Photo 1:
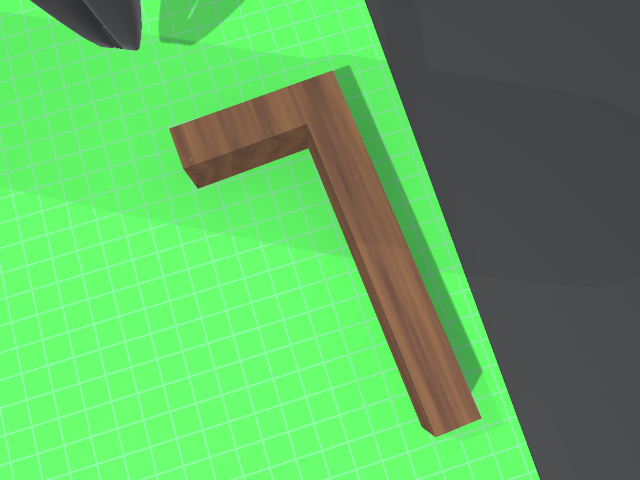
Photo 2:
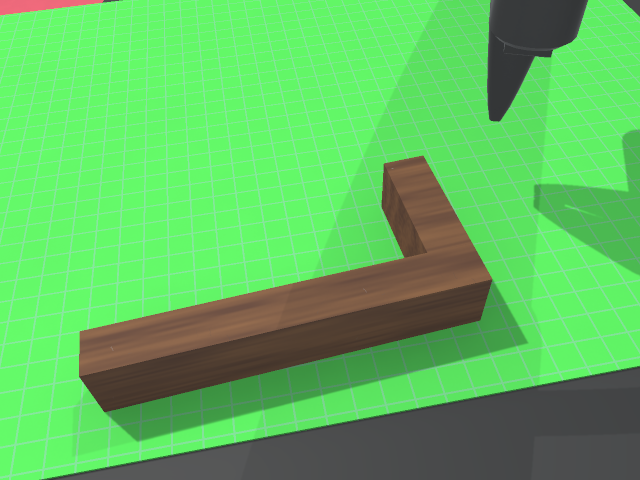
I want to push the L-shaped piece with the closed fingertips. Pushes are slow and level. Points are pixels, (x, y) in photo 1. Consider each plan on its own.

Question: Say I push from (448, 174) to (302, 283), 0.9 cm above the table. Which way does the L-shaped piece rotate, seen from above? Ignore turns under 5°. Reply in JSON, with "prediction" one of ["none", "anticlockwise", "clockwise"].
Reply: {"prediction": "clockwise"}

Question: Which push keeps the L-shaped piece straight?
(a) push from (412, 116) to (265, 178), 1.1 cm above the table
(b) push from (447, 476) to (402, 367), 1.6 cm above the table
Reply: (b)

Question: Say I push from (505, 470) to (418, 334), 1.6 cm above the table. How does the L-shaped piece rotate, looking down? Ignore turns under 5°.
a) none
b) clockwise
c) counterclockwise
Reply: a

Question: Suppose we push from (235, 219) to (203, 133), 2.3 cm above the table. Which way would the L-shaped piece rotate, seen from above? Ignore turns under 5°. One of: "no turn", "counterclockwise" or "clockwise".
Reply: clockwise

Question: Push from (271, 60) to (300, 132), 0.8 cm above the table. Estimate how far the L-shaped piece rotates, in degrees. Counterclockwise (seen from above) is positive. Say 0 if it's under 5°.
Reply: 0
